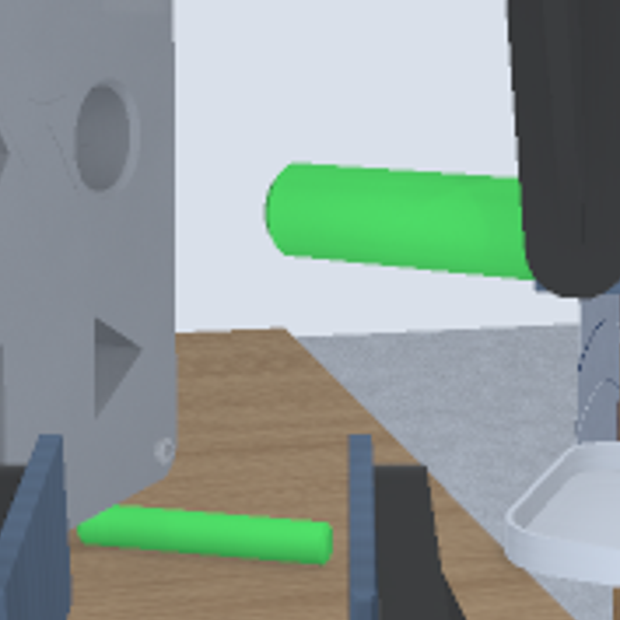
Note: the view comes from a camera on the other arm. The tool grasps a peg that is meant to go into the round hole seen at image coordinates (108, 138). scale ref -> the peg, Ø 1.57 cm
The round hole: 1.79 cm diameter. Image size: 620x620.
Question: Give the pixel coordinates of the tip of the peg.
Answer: [282, 208]
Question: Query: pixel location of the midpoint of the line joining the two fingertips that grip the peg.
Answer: [600, 282]
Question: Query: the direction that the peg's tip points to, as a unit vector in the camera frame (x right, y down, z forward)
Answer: [-0.87, -0.06, 0.48]
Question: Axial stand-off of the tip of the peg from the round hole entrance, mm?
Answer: 28.2 mm
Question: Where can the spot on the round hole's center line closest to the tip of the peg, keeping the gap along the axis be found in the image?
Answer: [257, 146]
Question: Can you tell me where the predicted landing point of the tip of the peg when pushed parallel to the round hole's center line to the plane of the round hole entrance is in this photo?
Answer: [138, 198]
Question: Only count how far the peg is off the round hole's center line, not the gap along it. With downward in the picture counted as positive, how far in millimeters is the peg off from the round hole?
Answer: +9.9 mm
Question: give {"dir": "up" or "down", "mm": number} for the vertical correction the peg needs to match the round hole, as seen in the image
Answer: {"dir": "up", "mm": 9.9}
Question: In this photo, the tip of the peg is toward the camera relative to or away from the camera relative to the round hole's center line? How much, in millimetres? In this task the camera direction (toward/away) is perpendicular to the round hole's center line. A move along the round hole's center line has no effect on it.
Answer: away, 10.7 mm
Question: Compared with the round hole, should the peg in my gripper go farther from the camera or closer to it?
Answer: It should go closer to the camera.
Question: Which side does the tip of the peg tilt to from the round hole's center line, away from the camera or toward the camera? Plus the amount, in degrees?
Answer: away, 5°
